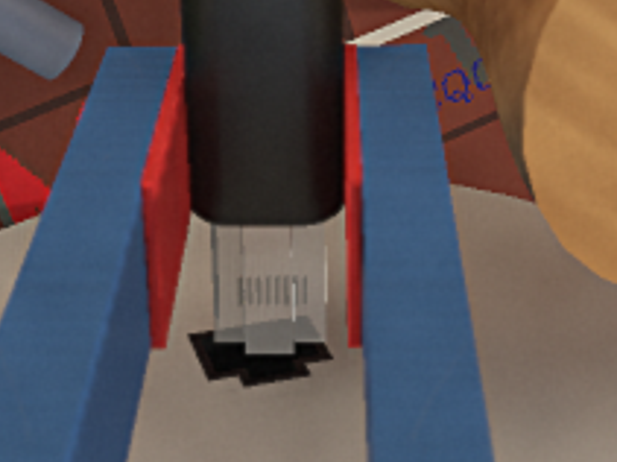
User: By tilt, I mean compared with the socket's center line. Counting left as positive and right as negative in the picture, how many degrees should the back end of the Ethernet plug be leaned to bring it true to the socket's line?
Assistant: -3°

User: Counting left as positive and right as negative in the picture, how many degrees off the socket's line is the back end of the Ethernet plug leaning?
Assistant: 3°

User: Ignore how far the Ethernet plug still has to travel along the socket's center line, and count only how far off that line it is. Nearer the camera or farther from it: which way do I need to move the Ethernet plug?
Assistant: Farther from it.

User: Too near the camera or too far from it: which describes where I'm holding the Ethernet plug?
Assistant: Too near the camera.

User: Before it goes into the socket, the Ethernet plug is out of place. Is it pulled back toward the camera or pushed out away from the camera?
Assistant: Pulled back

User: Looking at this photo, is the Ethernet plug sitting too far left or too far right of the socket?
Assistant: It's sitting too far right.

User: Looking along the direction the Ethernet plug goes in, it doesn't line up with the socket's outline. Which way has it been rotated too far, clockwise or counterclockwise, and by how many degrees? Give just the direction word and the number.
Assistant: clockwise 19
